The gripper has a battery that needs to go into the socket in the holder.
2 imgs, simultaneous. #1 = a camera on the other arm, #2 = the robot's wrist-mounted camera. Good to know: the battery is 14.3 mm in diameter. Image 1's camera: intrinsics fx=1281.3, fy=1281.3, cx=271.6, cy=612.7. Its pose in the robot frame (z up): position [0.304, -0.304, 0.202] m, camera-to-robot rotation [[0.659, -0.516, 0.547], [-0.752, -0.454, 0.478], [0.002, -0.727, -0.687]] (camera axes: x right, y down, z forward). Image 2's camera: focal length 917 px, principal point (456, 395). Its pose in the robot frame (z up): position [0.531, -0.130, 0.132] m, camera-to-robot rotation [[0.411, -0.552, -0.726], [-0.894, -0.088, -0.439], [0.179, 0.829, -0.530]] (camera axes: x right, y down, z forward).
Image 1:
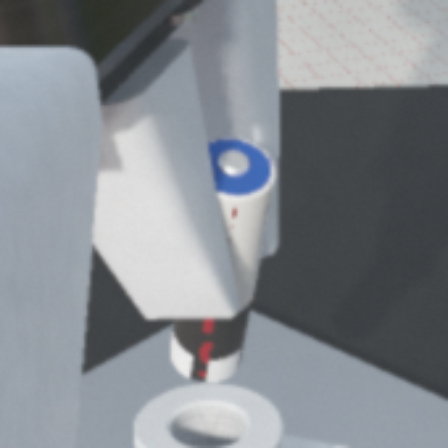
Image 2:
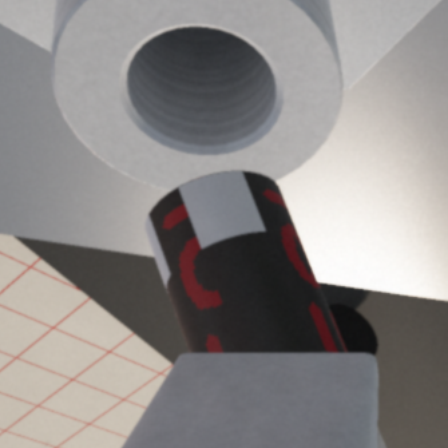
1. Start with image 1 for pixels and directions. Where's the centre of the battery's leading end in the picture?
(206, 355)
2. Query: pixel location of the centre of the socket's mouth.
(208, 424)
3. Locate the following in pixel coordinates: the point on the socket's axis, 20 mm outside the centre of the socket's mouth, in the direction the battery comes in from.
(205, 341)
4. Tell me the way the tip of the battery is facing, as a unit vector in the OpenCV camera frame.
[-0.14, 0.45, 0.88]
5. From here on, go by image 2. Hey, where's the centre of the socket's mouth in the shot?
(203, 94)
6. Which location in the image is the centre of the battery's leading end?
(213, 209)
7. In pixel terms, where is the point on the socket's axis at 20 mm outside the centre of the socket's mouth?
(209, 224)
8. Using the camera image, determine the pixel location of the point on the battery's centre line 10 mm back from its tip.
(246, 293)
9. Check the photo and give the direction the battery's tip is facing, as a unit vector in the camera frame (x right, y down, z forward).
[-0.39, -0.89, 0.24]
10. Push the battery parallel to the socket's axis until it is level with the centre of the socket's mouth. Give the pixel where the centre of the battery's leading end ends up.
(207, 99)
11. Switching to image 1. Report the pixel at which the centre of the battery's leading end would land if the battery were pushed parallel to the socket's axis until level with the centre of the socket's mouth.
(208, 426)
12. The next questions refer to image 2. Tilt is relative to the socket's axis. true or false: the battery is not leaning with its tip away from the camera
true
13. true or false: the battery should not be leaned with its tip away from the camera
false
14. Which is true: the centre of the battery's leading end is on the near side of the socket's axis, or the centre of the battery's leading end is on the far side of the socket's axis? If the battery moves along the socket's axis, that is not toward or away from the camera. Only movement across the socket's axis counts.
far side
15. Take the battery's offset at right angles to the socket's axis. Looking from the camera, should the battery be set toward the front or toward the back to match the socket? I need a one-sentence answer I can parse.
It should be set toward the front.
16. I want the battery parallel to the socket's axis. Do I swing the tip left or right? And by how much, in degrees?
right, 16°
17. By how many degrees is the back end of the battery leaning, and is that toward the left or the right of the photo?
16°, toward the right.
